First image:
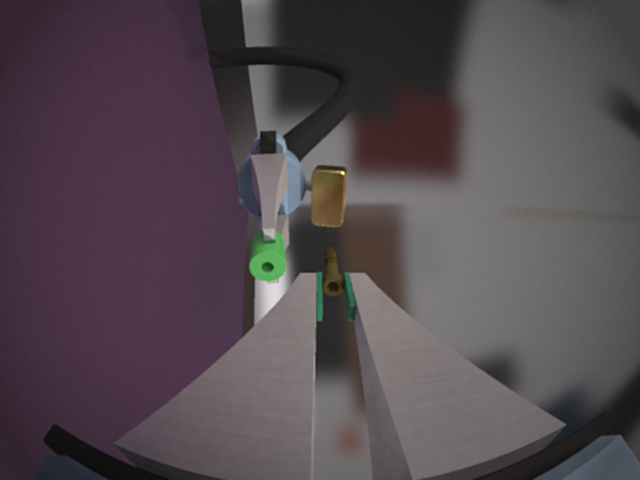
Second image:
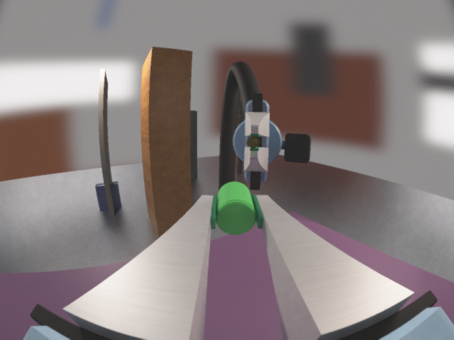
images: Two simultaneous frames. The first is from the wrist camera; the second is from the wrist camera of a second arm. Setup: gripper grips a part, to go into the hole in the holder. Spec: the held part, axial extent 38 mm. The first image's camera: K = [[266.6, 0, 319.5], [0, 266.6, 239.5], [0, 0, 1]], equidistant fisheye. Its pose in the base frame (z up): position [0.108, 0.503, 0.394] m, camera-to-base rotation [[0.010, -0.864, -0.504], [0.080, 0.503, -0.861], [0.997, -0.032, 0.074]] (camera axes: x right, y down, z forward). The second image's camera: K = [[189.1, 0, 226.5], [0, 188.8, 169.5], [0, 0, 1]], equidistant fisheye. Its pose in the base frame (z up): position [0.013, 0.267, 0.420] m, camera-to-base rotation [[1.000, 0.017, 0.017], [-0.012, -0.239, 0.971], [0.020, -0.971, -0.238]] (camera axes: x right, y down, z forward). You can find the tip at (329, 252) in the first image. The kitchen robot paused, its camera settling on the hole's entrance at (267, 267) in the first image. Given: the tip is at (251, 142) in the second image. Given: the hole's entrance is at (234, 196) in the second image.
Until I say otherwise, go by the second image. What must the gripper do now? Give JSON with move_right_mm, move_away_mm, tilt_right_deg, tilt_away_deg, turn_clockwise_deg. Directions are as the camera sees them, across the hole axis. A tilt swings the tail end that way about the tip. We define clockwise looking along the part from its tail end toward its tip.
{"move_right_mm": -19.4, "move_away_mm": 30.2, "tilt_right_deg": -8, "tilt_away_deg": -12, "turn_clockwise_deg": 0}
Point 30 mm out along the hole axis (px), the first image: (268, 304)
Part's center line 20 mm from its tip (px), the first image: (331, 268)
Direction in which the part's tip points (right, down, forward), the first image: [0.00, -0.33, 0.94]
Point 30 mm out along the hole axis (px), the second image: (232, 179)
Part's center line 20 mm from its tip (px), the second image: (252, 142)
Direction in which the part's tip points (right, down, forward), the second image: [-0.18, 0.15, -0.97]
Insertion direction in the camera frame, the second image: [0.01, 0.32, -0.95]
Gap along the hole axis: 4.4 mm
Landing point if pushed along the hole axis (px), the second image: (252, 143)
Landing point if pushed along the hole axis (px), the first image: (328, 248)
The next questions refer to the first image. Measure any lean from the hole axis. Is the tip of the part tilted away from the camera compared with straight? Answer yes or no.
yes
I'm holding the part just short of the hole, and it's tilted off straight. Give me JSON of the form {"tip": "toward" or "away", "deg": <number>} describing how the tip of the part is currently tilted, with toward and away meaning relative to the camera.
{"tip": "away", "deg": 12}
